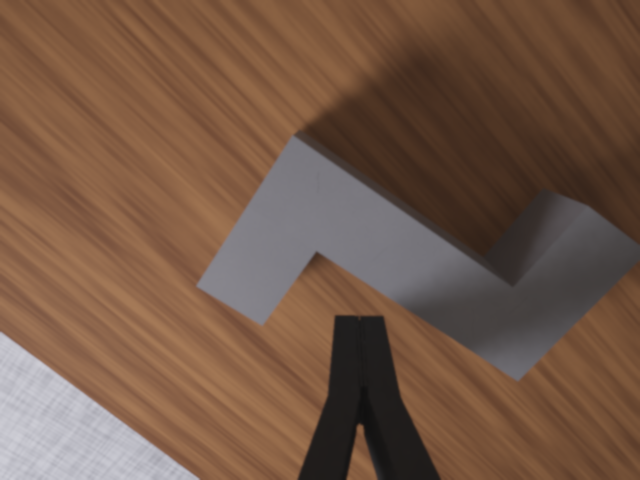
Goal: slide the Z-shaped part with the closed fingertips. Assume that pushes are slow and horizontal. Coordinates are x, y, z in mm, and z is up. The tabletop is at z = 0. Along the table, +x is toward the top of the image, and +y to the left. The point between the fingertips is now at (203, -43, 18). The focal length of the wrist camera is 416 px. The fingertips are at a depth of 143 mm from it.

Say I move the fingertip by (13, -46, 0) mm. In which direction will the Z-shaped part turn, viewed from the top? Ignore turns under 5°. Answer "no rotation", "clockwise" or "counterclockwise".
counterclockwise

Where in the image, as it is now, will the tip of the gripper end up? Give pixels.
(497, 303)

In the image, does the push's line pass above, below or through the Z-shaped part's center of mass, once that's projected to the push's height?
Below it
